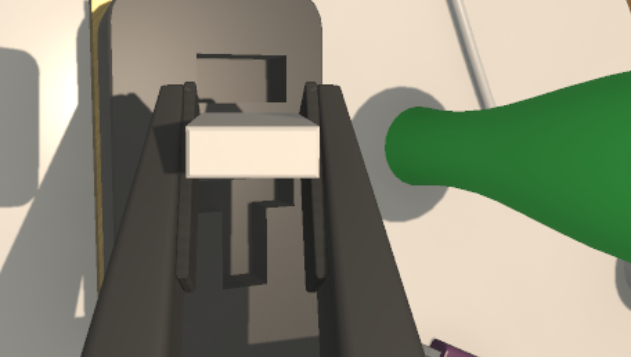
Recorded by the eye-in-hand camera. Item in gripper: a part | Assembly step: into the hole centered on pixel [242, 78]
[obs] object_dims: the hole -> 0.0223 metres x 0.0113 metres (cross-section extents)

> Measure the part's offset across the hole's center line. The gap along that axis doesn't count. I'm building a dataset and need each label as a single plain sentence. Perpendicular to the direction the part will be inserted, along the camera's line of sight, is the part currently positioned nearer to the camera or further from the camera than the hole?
It is positioned nearer to the camera.
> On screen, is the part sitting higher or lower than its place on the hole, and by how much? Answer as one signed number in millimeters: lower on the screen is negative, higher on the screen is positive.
-11.1 mm
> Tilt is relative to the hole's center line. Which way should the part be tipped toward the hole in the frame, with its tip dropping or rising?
dropping
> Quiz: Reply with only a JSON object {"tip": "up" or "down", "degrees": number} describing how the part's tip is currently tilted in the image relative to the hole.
{"tip": "up", "degrees": 2}
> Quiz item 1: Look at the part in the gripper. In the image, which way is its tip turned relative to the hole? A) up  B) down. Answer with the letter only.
A
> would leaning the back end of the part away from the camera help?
yes
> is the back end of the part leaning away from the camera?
no
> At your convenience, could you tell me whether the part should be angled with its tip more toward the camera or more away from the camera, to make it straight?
Toward
